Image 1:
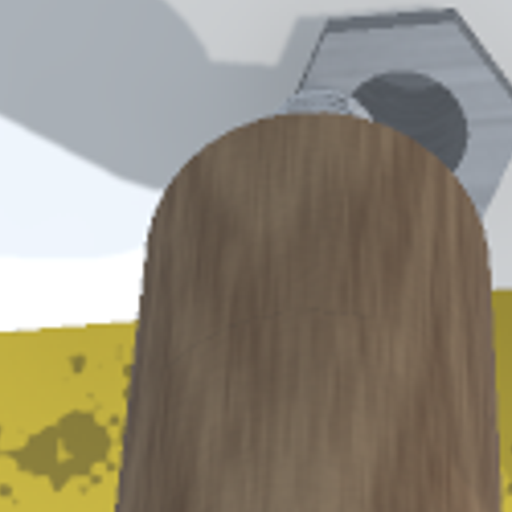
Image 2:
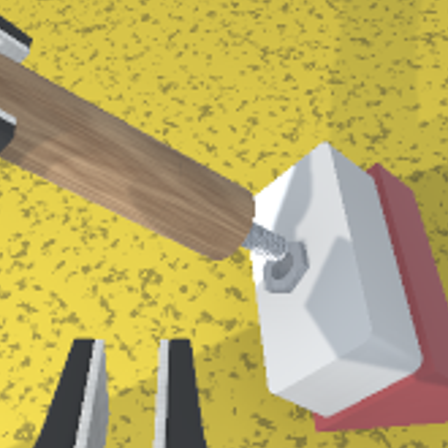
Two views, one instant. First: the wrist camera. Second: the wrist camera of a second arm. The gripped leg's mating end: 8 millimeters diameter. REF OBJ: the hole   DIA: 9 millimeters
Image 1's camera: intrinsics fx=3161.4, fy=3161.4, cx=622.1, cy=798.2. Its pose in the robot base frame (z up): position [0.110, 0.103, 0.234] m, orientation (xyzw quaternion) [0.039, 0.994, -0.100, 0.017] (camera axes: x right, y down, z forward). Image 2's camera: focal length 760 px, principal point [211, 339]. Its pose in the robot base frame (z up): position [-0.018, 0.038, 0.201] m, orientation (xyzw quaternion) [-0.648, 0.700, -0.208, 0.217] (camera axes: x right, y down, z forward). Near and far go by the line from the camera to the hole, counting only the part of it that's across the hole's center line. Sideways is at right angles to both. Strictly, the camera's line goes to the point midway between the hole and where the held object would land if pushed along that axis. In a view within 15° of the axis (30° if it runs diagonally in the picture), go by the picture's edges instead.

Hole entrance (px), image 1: [403, 133]
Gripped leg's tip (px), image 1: [322, 139]
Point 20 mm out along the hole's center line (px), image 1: [392, 252]
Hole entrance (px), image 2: [282, 265]
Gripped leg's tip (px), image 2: [279, 250]
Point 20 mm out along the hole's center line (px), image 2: [233, 236]
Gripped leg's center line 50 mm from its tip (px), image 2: [142, 179]
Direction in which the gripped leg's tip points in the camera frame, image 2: [0.76, 0.30, 0.57]
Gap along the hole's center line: 0.6 mm
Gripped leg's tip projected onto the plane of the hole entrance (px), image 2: [280, 251]
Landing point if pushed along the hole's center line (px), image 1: [323, 135]
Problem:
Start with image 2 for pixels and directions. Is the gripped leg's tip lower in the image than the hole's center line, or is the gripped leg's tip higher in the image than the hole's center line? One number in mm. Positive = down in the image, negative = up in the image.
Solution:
-3.5
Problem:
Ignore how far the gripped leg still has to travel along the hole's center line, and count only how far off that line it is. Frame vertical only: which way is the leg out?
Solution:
Toward the top
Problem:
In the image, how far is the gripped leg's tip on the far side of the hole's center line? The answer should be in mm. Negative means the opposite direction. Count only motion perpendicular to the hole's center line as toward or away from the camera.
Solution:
4.3
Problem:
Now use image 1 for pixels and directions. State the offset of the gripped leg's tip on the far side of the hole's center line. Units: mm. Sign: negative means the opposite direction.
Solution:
1.0
